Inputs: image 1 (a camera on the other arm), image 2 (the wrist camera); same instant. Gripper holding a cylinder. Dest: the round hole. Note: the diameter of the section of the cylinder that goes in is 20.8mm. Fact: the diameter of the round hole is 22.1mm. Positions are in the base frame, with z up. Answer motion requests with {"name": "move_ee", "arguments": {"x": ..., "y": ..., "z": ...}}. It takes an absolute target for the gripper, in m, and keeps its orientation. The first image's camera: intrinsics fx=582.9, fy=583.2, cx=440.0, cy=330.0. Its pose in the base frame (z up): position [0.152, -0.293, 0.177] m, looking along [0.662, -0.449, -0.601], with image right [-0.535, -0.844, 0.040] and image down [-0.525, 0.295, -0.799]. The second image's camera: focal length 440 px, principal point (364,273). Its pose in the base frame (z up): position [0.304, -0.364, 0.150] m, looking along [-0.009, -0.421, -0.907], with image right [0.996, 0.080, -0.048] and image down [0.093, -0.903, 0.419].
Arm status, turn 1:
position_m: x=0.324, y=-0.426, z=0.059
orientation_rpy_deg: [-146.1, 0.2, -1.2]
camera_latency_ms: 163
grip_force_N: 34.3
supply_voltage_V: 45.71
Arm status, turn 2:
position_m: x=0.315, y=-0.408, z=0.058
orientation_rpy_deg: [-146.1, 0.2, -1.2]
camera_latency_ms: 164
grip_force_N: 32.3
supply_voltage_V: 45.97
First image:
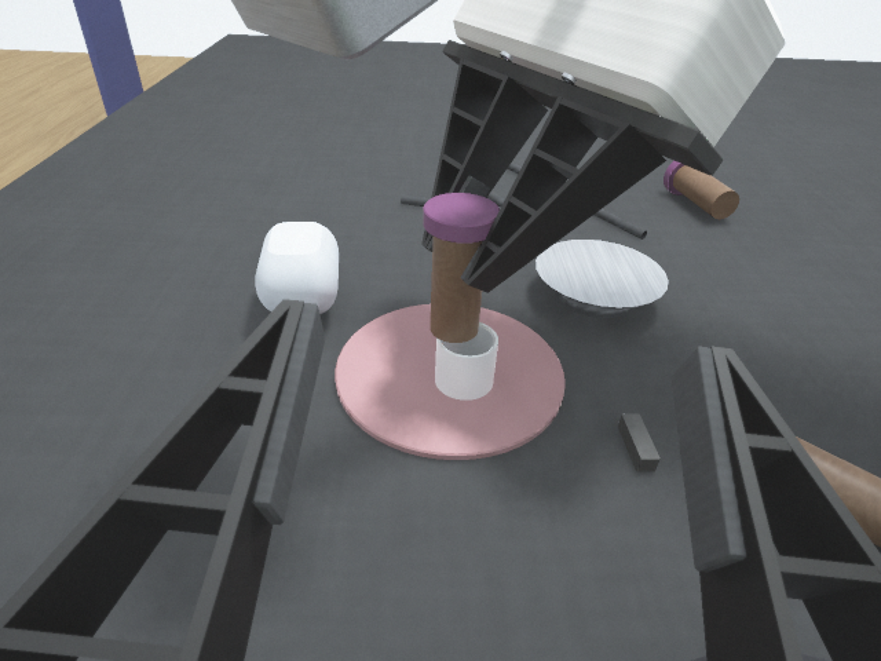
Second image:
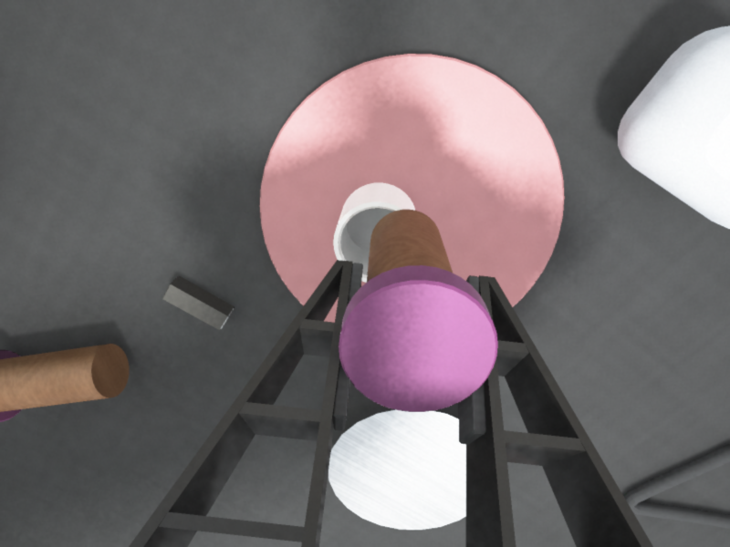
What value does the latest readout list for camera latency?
164 ms

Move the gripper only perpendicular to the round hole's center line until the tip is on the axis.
{"name": "move_ee", "arguments": {"x": 0.307, "y": -0.409, "z": 0.058}}

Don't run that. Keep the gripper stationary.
{"name": "move_ee", "arguments": {"x": 0.315, "y": -0.408, "z": 0.058}}
